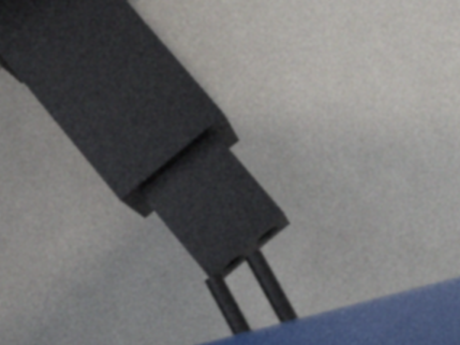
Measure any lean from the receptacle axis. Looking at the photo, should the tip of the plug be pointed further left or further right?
It should be pointed further left.
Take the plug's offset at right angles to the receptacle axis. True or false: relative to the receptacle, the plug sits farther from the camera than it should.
False
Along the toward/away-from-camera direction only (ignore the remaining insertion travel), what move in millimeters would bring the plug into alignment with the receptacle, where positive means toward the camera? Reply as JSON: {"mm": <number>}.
{"mm": -2.5}
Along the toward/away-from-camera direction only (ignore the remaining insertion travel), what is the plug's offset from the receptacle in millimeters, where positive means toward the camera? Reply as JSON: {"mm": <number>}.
{"mm": 2.5}
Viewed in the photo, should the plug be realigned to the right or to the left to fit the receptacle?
Right
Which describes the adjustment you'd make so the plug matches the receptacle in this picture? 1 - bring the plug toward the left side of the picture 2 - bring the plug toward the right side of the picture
2
